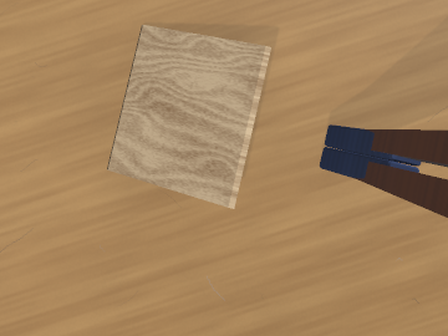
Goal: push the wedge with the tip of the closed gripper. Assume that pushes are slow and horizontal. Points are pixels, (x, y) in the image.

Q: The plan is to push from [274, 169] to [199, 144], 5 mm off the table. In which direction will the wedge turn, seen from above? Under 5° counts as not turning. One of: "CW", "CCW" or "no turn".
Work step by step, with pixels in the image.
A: In the image, it goes mostly left.
The center of mass is at [196, 114].
The push's line passes below the center of mass.
Pushing left, below the center of mass, turns it clockwise.
Answer: CW
